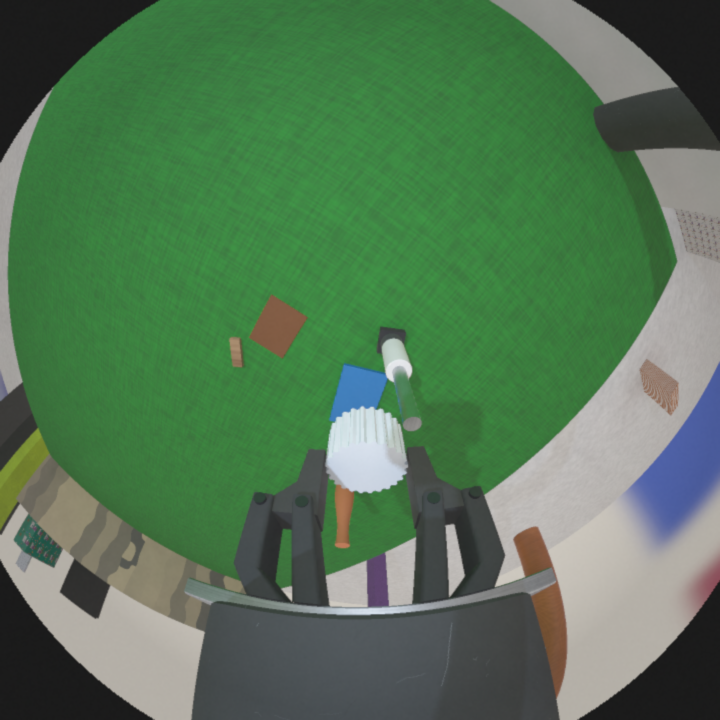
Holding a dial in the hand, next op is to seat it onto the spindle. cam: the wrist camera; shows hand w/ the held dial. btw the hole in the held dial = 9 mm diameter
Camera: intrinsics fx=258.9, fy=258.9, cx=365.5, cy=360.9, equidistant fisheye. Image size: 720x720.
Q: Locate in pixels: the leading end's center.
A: (365, 435)

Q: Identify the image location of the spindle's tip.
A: (412, 424)

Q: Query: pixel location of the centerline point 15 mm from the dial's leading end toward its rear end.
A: (366, 458)

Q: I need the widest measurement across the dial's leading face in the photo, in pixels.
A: 66 px

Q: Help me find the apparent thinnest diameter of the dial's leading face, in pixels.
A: 48 px

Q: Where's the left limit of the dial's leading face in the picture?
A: (333, 438)

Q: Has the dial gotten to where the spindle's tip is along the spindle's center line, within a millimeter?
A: yes

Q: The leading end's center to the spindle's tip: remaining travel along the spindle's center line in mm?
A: 0.4 mm

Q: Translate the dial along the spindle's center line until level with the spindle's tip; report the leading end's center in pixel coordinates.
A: (365, 434)

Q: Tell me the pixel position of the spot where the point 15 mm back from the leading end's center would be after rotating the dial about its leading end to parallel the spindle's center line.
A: (366, 458)
